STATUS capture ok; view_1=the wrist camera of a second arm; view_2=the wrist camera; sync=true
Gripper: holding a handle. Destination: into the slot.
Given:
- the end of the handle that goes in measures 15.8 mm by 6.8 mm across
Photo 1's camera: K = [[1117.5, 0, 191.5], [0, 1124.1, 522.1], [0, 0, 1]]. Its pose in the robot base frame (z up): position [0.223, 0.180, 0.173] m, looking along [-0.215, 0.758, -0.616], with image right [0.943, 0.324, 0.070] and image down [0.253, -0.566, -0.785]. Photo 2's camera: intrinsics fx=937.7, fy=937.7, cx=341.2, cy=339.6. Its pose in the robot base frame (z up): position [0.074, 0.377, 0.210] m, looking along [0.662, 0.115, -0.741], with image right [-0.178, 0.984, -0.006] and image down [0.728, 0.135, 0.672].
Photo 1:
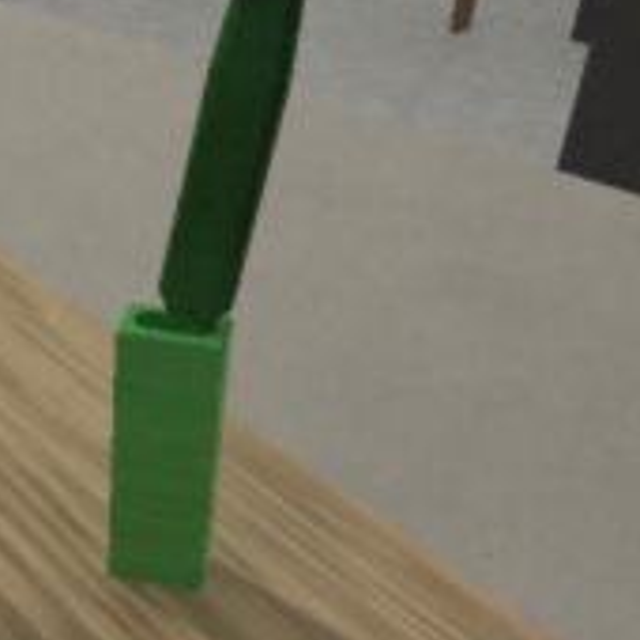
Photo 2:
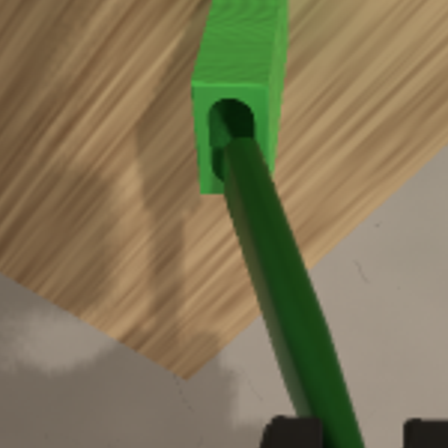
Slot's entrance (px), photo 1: [175, 323]
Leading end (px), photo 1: [190, 318]
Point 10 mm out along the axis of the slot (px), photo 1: [178, 277]
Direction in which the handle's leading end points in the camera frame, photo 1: [-0.24, 0.90, 0.37]
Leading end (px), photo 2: [237, 160]
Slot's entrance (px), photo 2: [232, 142]
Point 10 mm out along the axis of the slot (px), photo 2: [227, 173]
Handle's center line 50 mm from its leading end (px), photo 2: [312, 376]
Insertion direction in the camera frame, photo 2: [0.01, -0.67, 0.74]
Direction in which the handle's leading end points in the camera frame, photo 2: [-0.28, -0.73, 0.62]
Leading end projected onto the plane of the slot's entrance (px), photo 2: [238, 156]
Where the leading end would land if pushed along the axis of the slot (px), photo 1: [190, 323]
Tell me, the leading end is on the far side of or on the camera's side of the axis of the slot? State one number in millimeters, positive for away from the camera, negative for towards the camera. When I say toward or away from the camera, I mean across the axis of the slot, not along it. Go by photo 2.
+2.6
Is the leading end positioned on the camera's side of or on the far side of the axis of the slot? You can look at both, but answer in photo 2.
Far side
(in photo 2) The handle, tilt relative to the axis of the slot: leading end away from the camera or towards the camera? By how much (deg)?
Towards, 4 degrees
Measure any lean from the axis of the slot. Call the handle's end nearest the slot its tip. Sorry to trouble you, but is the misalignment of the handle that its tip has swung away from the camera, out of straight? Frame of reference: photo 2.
No
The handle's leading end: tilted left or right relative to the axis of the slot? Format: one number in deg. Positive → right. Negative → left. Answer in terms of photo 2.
-18
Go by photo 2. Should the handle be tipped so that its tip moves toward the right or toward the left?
Its tip should move toward the right.
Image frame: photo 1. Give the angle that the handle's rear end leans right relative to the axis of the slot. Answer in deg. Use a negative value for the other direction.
+9
